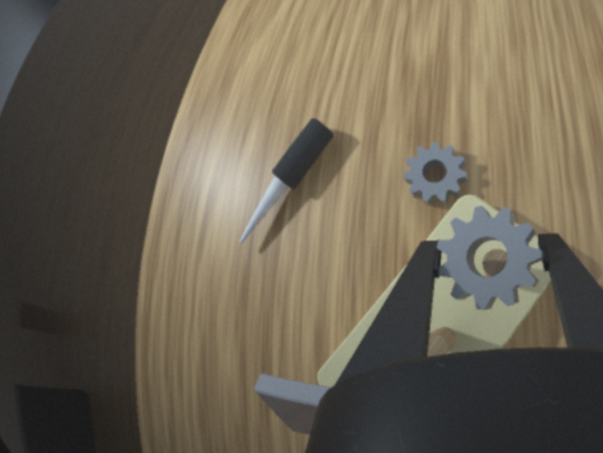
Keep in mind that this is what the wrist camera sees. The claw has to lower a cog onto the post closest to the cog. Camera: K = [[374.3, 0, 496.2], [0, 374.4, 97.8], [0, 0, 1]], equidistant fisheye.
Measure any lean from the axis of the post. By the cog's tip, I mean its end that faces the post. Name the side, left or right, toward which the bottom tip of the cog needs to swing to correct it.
left
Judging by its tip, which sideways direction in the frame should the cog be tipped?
Left
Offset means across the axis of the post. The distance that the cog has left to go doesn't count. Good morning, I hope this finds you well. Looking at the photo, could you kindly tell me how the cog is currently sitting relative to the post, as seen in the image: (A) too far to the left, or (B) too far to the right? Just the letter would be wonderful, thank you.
A
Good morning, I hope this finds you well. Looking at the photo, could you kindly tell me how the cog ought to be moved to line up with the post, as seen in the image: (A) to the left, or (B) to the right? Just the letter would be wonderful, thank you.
B
